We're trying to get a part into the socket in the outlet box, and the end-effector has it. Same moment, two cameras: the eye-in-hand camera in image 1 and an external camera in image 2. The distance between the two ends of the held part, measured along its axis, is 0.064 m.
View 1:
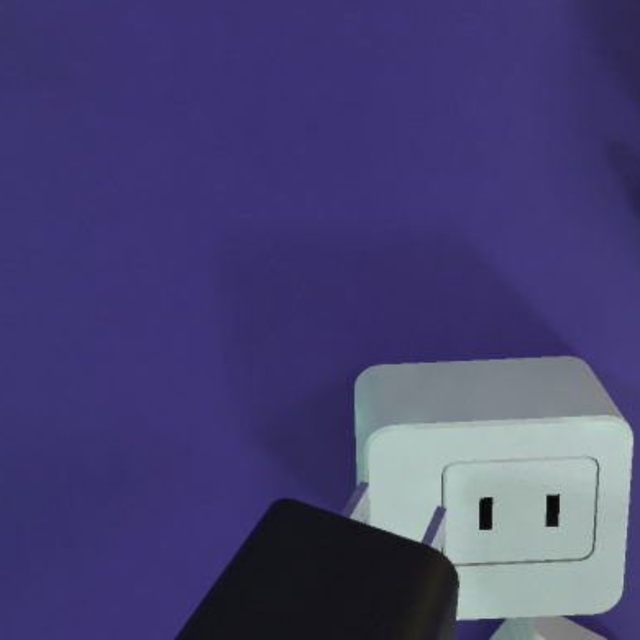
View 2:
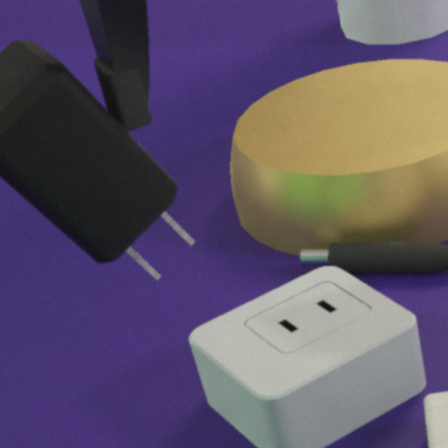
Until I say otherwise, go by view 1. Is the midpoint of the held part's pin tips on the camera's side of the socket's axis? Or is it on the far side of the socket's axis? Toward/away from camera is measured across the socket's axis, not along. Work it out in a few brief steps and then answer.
View 1: tip at [402, 509], socket at [519, 512]
View 2: tip at [172, 257], socket at [307, 316]
Let g be the gap along the axis, d the offset away from view 1's camera, and s the offset to the right in view 1
s ≈ -19.1 mm
In view 1 it looks -5.8 mm out along the axis: 0.66 g + 0.75 d + 0.06 s = -5.8
In view 2 it looks 22.6 mm out along the axis: 0.85 g - 0.4 d + 0.35 s = 22.6
Solving: g = 22.3 mm, d = -25.8 mm
Final answer: Camera's side
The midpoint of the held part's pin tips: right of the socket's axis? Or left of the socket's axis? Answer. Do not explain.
Left
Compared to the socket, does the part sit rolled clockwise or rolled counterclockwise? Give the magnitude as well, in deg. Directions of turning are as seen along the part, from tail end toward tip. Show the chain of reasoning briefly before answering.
Across its tip, its midline runs from [360, 495] to [446, 523]
Matched to the socket, that would run from [360, 498] to [446, 521]
So it's rolled about 4° clockwise
Final answer: Clockwise, 4°
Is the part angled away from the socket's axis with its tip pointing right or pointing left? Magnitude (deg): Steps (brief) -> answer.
Tip at [402, 509]
20 mm back along its center line: [357, 599]
If it were straight, that would be at [423, 608]
The difference has a component of 61.2 px left
At about 7.19 px/mm, that's 61.2 / 7.19 = 8.5 mm
Its tail end leans asin(8.5 / 20) = 25° that way, so its tip points right
Final answer: Right, 25°
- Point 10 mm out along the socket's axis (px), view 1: [534, 550]
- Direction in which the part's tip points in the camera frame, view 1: [0.44, -0.27, 0.86]
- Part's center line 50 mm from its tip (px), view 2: [38, 128]
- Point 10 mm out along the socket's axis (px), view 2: [300, 285]
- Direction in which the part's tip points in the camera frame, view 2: [0.45, 0.49, 0.74]
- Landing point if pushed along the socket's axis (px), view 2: [193, 327]
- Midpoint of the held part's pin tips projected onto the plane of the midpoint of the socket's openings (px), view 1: [385, 426]
